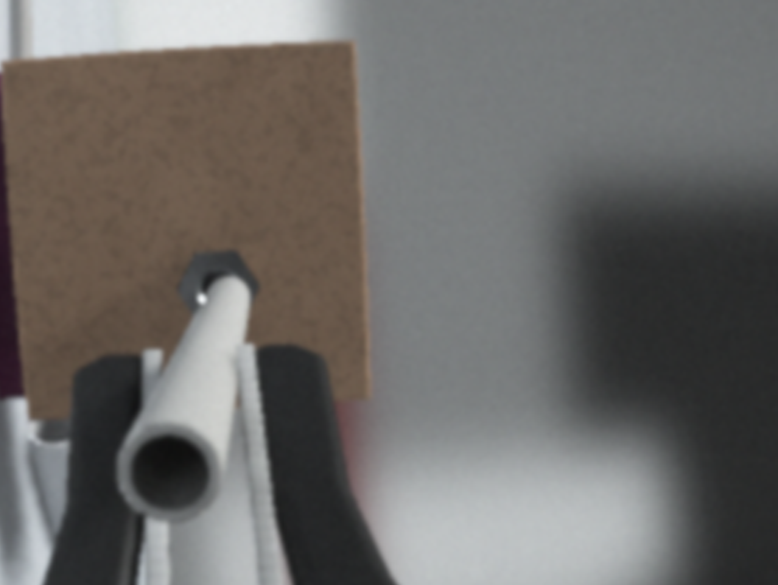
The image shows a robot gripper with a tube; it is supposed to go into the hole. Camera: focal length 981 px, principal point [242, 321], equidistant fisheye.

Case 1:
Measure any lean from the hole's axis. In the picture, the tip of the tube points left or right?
right
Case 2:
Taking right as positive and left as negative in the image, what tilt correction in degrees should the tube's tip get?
-4.6°
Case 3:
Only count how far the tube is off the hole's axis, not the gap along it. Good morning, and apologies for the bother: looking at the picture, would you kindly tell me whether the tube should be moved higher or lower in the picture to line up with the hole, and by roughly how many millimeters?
Lower, by 4 mm
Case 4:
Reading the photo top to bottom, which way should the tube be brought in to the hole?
Toward the bottom
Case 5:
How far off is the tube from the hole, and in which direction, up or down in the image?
4 mm up
